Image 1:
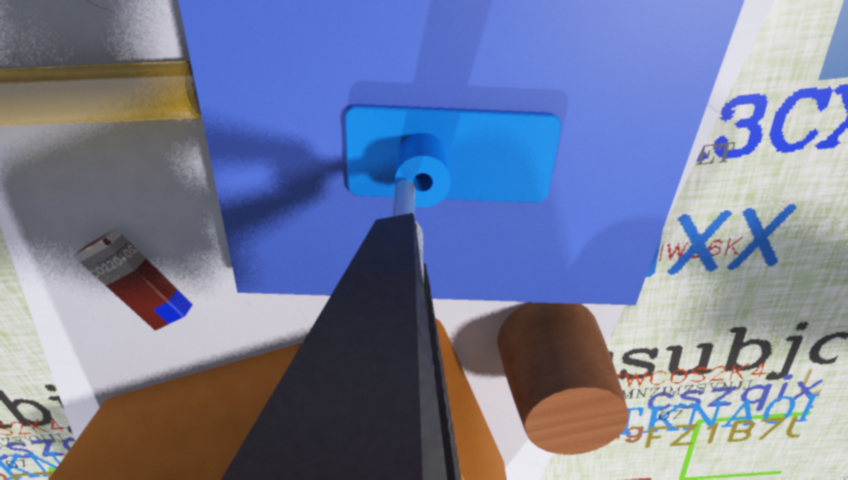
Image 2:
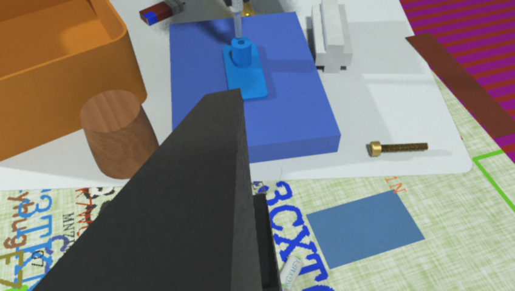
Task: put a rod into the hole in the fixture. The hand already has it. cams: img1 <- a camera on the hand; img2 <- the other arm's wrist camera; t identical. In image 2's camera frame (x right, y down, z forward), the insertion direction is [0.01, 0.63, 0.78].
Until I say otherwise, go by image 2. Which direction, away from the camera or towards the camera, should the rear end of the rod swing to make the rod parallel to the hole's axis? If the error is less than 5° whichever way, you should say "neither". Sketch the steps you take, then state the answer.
If it were straight, the rod would be seen about 54° from end-on
It's seen about 54° from end-on
Its rear end leans 54 - 54 = 0°
Answer: neither
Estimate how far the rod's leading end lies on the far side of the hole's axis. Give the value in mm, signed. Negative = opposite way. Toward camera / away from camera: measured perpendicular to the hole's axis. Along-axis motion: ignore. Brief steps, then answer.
Image 2: leading end at (239, 36), hole at (241, 42)
Image 1: leading end at (405, 187), hole at (422, 182)
Let g be the gap along the axis, d the offset away from image 2's camera, and s the offset to the right in image 2
s ≈ -1.5 mm
In image 2 it looks 4.4 mm out along the axis: 0.8 g + 0.6 d = 4.4
In image 1 it looks -5.0 mm across the axis (right is positive): -0.99 d + 0.15 s = -5.0
Solving: g = 1.9 mm, d = 4.8 mm
Answer: 4.8
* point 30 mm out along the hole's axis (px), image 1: (423, 235)
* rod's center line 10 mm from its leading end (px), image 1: (404, 204)
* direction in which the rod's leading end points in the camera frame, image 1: [-0.01, -0.53, 0.85]
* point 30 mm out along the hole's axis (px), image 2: (239, 9)
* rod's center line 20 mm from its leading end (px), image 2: (237, 15)
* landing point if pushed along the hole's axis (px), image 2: (239, 38)
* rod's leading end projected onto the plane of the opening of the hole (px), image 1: (405, 185)
